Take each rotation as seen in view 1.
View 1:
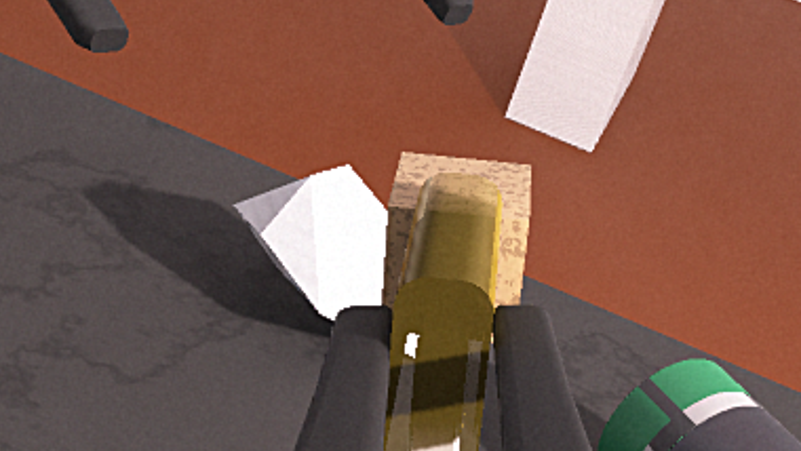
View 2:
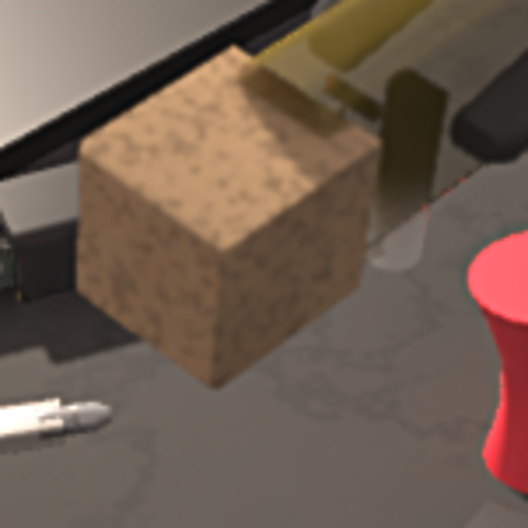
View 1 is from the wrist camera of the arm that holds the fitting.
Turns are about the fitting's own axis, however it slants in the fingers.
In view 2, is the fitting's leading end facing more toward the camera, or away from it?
toward
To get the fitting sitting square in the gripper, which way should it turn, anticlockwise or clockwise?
anticlockwise
